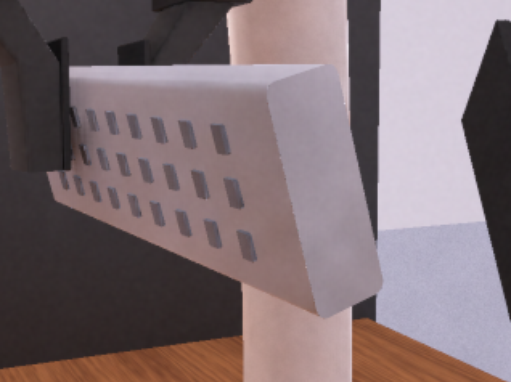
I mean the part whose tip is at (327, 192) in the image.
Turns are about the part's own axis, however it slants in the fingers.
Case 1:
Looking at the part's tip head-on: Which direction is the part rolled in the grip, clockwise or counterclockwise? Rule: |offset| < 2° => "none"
Counterclockwise
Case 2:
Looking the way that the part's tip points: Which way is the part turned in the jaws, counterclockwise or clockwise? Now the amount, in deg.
16° clockwise
